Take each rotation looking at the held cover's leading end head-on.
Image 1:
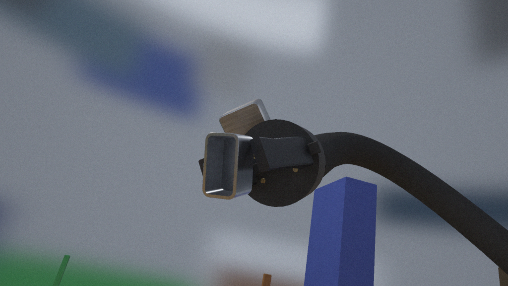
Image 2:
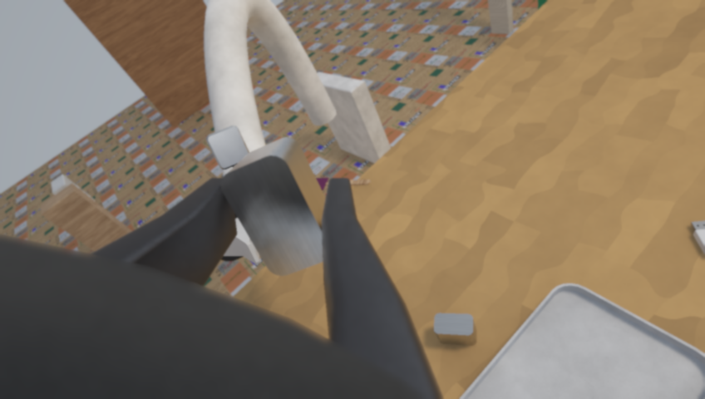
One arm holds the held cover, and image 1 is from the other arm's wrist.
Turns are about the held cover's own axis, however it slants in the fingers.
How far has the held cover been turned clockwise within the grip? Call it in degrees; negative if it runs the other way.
23
